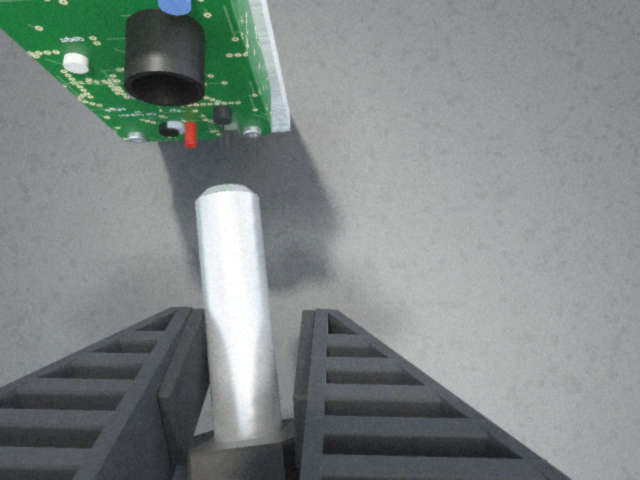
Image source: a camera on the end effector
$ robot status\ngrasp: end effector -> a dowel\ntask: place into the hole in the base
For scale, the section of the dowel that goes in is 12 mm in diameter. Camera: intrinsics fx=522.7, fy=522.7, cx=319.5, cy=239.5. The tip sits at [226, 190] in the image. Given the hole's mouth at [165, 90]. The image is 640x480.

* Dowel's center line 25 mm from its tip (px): [238, 322]
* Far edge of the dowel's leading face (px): [225, 196]
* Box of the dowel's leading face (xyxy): [205, 184, 247, 196]
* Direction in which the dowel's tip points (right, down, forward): [-0.12, -0.98, 0.18]
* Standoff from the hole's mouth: 18.8 mm
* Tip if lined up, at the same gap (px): [163, 186]
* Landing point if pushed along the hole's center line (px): [225, 98]
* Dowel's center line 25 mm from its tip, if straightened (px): [227, 323]
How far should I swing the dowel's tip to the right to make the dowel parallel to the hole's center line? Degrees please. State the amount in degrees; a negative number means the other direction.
5
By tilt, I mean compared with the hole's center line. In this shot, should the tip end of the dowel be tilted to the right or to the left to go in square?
It should be tilted to the right.
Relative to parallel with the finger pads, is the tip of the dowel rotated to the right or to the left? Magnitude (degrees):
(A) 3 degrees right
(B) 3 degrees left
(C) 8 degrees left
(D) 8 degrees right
C
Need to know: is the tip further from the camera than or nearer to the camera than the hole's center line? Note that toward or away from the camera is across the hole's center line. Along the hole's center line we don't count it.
Further
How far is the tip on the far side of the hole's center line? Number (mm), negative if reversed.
2.1
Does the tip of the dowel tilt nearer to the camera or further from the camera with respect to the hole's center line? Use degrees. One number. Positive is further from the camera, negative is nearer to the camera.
1
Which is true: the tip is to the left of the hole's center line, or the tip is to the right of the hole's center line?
Right
